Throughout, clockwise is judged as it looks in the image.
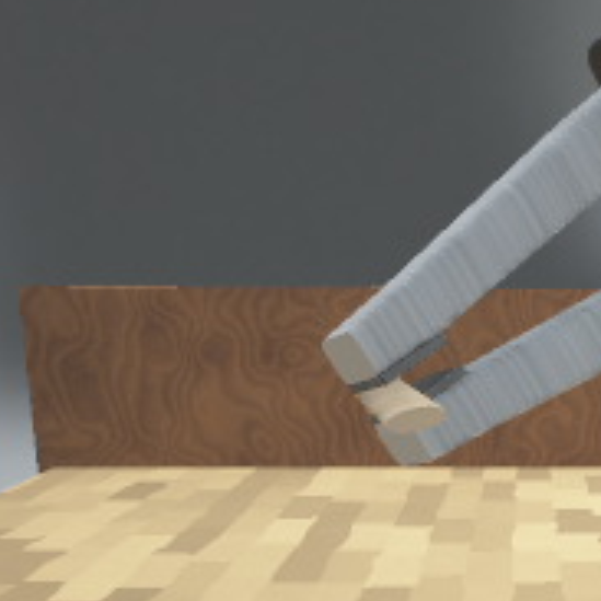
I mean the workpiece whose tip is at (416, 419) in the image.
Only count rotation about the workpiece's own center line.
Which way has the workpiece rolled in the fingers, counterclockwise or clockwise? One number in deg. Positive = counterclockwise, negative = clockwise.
-19
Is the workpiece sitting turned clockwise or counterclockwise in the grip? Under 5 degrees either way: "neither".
Clockwise
